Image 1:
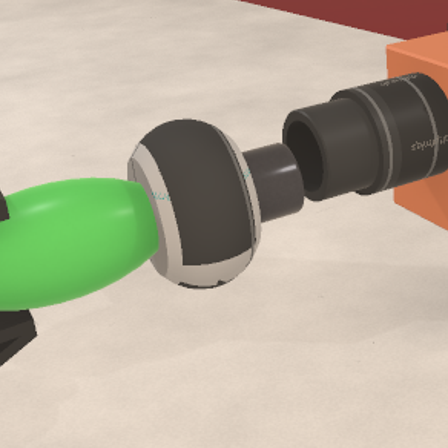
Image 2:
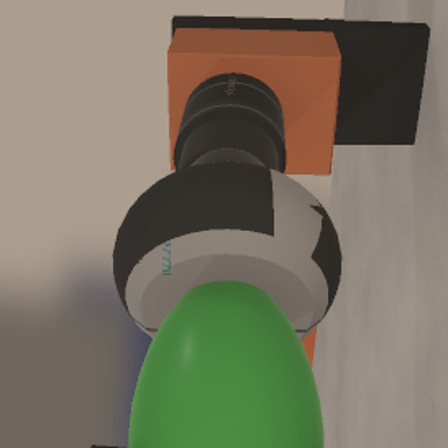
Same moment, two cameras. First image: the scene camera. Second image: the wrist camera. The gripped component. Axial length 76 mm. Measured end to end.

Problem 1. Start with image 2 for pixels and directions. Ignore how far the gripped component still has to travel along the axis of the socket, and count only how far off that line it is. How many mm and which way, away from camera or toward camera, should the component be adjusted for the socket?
8.6 mm away from the camera.

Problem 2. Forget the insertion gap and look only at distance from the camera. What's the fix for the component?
Move it away from the camera.

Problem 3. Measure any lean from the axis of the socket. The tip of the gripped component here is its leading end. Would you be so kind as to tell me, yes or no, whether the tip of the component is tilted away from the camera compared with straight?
No

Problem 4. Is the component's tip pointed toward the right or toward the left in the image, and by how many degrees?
Toward the left, 3°

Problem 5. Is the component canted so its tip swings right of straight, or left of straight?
Left

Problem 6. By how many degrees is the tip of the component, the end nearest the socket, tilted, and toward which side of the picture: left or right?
3° to the left
